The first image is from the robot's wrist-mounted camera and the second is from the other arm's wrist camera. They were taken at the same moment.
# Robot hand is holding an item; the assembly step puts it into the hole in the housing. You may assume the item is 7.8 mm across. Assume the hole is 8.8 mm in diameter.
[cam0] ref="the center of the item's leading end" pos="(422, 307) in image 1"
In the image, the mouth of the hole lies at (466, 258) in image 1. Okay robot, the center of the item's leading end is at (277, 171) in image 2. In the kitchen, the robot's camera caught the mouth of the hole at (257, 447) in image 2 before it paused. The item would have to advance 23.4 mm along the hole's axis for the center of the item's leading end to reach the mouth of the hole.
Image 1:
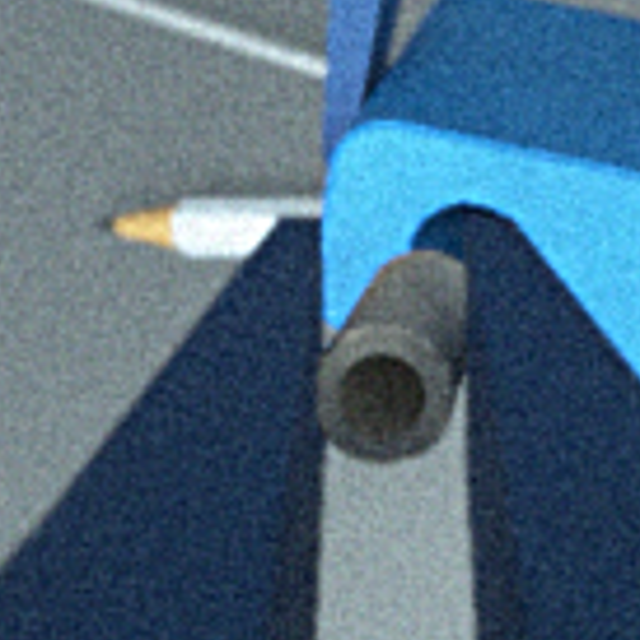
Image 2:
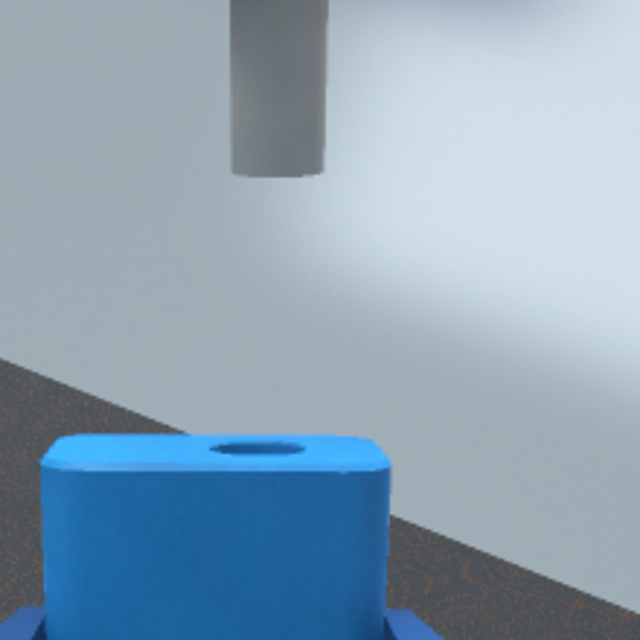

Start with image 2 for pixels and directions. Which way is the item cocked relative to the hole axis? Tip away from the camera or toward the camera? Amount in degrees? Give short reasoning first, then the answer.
If it were straight, the item would be seen about 92° from end-on
It's seen about 83° from end-on
Its back end leans 92 - 83 = 9° toward the camera, so its tip points away from the camera
So: away, 9 degrees
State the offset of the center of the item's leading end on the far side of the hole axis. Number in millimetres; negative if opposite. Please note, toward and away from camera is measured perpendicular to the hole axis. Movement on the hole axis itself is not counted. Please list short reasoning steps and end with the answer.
Image 2: tip at (277, 171), hole at (257, 447)
Image 1: tip at (422, 307), hole at (466, 258)
Let g be the gap along the axis, d the offset away from image 2's camera, and s the offset to the right in image 2
s ≈ 1.3 mm
In image 2 it looks 22.6 mm out along the axis: 0.99 g + 0.15 d = 22.6
In image 1 it looks 4.1 mm out along the axis: 0.3 g + 0.95 d + 0.1 s = 4.1
Solving: g = 23.3 mm, d = -3.2 mm
So: -3.2
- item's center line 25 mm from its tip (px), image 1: (388, 382)
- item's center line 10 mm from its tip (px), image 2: (278, 38)
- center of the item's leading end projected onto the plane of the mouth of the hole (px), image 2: (272, 453)
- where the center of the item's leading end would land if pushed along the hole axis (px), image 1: (459, 213)
